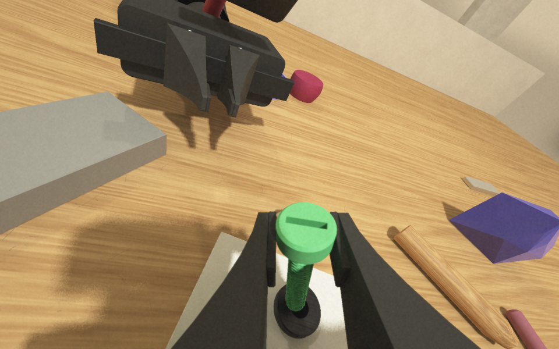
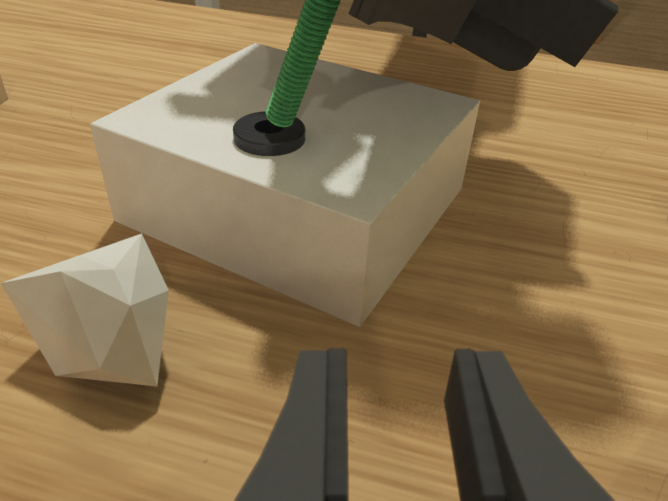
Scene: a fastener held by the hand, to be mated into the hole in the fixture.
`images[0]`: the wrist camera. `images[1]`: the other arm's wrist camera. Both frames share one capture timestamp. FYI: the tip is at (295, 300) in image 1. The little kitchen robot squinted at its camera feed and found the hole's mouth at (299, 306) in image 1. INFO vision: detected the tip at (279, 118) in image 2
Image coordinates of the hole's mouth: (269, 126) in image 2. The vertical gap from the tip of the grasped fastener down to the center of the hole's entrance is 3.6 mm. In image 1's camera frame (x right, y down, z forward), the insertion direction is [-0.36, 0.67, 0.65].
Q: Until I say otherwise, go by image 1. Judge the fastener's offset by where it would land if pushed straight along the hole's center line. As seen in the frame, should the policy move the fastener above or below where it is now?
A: Below
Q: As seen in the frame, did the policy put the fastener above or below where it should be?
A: Above
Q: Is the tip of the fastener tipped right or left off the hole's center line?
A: right
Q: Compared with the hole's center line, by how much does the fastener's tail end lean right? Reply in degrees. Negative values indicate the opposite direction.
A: -20.4
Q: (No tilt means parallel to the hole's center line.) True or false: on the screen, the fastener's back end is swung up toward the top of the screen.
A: True
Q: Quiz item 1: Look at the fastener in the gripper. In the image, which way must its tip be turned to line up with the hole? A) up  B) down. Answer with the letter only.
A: A
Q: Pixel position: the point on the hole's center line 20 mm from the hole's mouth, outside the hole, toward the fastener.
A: (323, 291)
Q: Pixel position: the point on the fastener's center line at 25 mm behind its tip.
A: (299, 271)
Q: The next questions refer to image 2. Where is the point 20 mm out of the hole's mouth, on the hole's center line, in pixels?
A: (266, 55)
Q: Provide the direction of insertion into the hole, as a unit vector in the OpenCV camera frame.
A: [-0.05, 0.77, 0.63]
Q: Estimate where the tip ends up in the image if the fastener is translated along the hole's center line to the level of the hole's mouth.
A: (279, 130)
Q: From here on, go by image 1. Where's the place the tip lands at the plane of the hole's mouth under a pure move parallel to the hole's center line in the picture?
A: (291, 303)
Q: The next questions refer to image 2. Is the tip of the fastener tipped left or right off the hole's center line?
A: left
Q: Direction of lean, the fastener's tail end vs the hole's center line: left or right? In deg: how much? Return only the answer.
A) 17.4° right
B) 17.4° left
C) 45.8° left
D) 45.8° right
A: A
